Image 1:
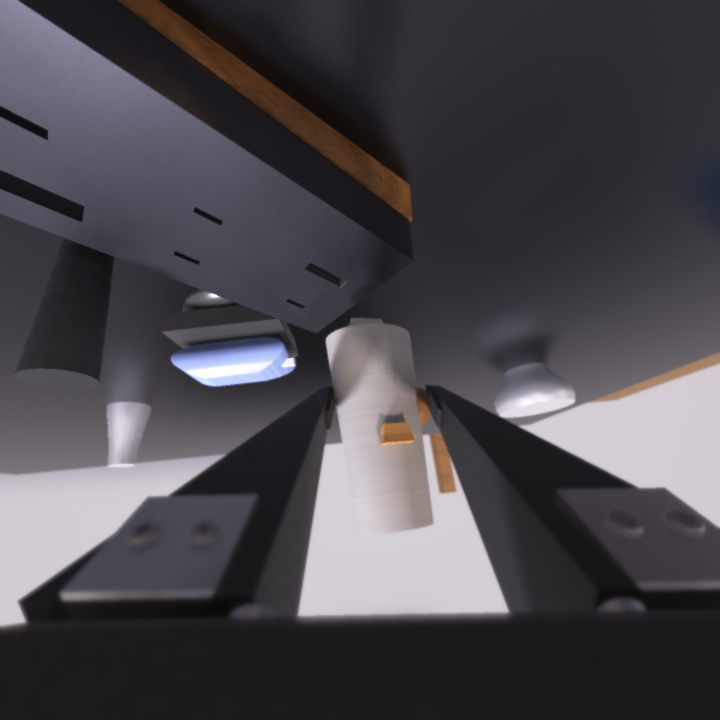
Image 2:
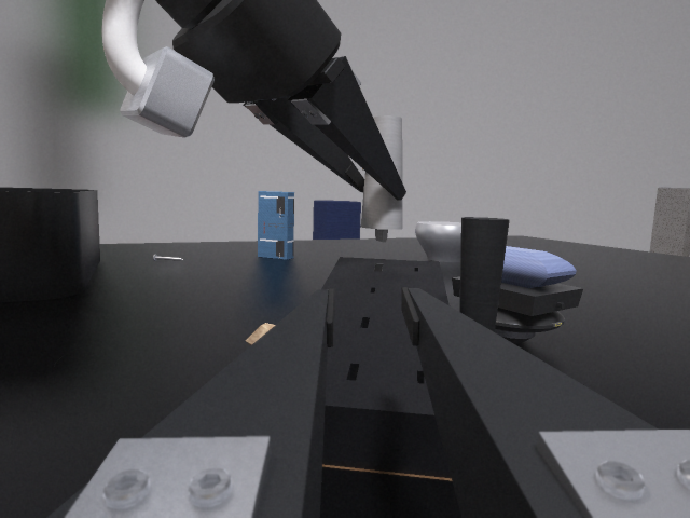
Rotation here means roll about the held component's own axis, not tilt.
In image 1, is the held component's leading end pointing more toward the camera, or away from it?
Away
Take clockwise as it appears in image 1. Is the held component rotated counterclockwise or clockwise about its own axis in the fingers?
Clockwise
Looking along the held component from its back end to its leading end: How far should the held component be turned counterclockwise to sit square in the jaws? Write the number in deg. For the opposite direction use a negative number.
18
